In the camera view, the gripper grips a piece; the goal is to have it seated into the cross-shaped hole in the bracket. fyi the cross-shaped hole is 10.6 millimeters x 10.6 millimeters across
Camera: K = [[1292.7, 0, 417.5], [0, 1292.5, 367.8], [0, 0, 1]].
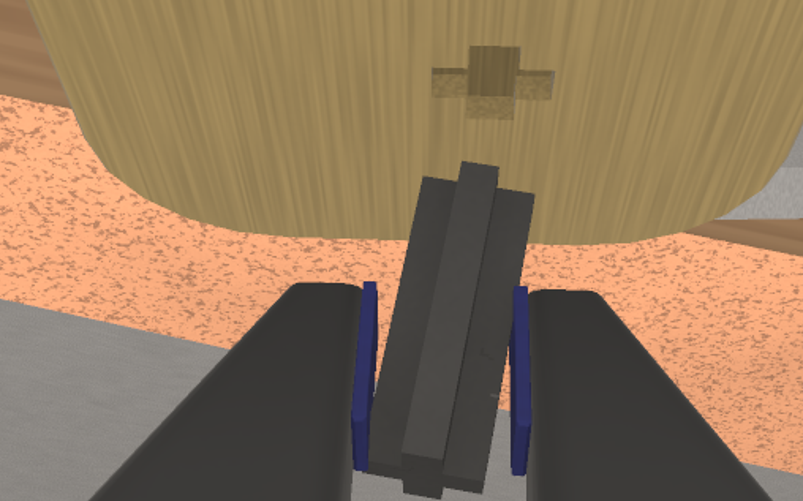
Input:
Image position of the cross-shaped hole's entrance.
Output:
[492, 84]

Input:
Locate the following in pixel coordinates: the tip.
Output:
[478, 194]

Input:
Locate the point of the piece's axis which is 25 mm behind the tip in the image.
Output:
[422, 475]

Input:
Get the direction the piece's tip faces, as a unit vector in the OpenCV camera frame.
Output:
[0.19, -0.90, 0.40]

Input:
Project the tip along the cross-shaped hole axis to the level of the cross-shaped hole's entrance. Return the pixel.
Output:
[480, 76]

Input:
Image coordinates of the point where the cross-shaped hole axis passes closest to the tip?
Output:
[490, 201]

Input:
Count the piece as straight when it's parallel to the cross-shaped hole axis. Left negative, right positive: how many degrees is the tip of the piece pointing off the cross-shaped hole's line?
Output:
9°

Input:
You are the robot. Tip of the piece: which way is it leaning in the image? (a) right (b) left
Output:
a

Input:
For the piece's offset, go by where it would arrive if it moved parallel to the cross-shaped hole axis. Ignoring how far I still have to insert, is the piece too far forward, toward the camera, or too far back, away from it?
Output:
It's too far forward.

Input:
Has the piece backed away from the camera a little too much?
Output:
No

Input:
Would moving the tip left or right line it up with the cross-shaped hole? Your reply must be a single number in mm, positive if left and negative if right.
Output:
-1.0

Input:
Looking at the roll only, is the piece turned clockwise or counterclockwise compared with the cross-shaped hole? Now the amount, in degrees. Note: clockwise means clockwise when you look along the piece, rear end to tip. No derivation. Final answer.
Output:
0°
